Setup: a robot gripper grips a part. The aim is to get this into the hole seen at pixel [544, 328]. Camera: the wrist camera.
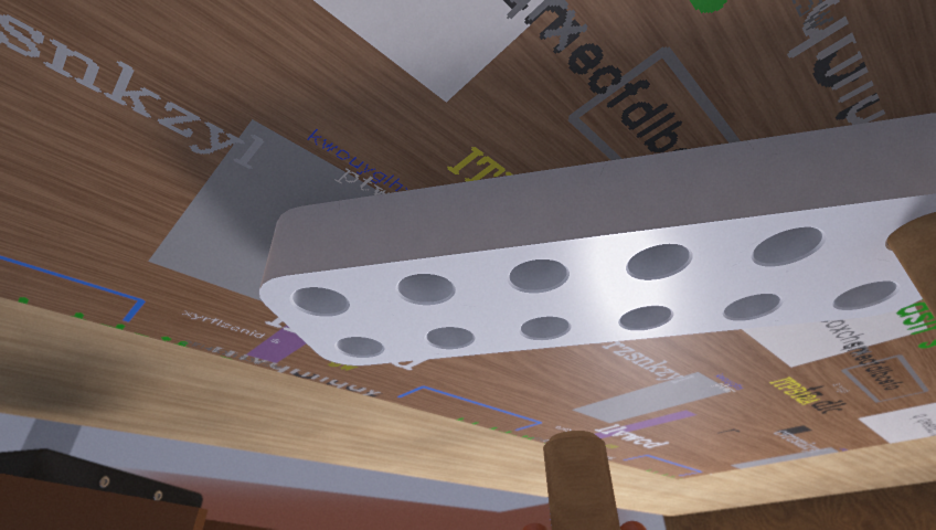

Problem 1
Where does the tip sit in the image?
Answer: (572, 437)
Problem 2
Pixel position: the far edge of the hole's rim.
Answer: (546, 339)
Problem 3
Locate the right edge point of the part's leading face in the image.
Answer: (595, 435)
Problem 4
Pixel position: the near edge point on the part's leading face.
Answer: (572, 430)
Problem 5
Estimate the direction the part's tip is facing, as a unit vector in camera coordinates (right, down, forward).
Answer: [-0.02, -0.80, 0.59]
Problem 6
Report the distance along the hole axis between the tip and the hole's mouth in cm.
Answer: 3.76 cm
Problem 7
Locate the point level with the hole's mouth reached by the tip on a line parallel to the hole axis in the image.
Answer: (554, 304)
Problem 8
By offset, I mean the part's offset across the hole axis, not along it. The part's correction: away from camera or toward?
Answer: Away from the camera.
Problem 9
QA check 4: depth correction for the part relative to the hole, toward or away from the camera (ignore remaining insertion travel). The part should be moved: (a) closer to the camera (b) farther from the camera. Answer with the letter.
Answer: b
